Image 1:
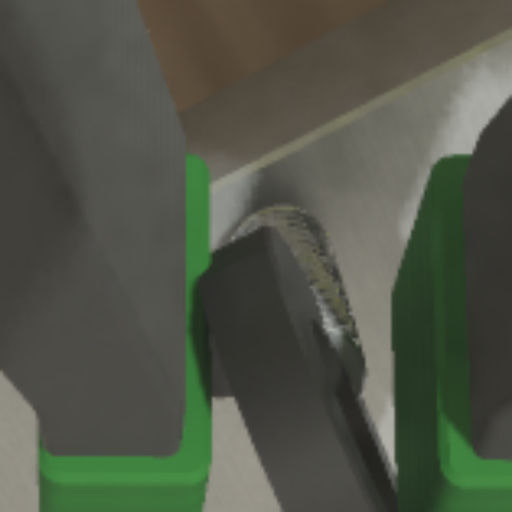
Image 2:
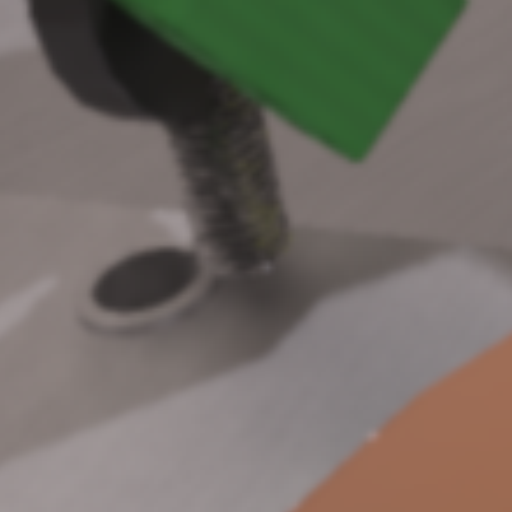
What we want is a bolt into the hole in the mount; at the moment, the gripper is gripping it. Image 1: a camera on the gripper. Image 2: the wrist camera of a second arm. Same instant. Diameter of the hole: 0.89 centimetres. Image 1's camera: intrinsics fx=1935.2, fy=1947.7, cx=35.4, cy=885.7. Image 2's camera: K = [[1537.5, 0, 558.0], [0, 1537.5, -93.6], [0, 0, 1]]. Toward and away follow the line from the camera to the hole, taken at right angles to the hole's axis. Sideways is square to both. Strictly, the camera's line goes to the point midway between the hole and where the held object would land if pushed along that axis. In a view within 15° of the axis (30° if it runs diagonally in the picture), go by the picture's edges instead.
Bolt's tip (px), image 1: (277,254)
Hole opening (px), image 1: (223,345)
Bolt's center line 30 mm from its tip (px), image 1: (328,457)
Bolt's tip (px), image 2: (245,250)
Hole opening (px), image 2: (146,279)
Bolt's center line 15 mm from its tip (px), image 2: (209,94)
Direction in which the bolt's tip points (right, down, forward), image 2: [0.11, 0.91, 0.40]
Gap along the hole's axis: 0.3 mm
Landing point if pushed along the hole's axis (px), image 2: (245,253)
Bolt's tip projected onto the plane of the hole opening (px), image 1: (277,253)
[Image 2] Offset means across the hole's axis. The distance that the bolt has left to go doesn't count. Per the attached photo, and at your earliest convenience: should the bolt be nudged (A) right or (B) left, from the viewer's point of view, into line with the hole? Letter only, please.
B
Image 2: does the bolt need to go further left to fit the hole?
yes
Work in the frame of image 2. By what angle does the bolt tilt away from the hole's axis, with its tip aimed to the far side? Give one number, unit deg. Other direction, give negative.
2
